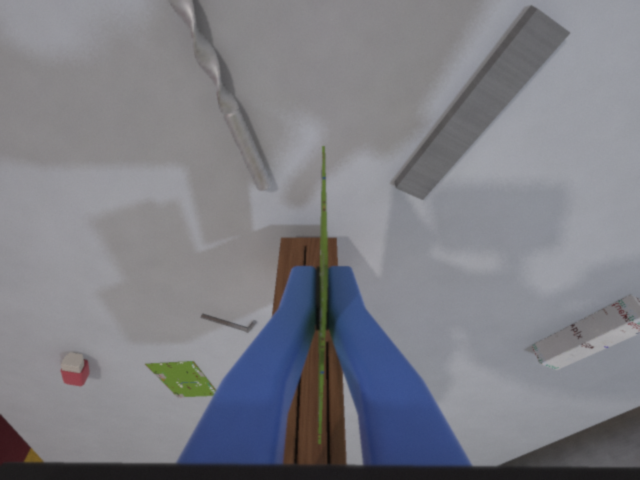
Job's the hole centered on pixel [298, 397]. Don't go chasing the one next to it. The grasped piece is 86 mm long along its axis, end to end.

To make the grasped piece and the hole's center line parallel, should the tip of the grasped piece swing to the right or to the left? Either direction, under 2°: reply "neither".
neither
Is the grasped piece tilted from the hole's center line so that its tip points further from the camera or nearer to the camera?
nearer
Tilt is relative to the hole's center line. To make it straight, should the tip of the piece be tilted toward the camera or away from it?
The tip should be tilted 4° away from the camera.
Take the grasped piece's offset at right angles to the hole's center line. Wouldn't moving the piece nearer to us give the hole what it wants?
Yes
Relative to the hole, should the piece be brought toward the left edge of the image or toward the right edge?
It should be brought toward the left edge.
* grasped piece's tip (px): (319, 373)
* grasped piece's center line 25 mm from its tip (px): (320, 337)
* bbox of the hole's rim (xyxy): [293, 342, 302, 466]
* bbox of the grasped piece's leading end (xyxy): [318, 323, 320, 440]
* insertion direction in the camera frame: [0.01, 0.70, 0.71]
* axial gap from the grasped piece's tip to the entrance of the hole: 13 mm
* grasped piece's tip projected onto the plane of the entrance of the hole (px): (319, 387)
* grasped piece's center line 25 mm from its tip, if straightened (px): (319, 341)
